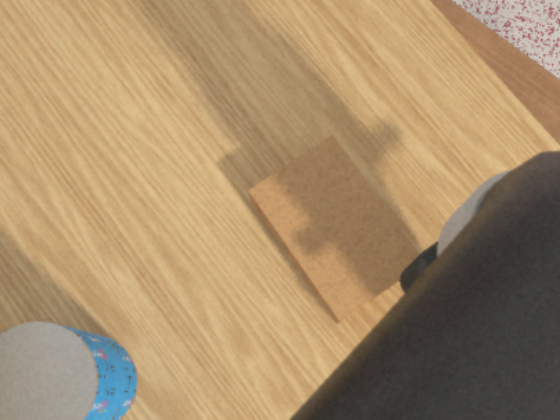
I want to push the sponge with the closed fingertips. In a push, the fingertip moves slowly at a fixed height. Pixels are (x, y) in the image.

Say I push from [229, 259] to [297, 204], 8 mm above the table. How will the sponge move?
It slides, and turns clockwise by about 30° (seen from above).
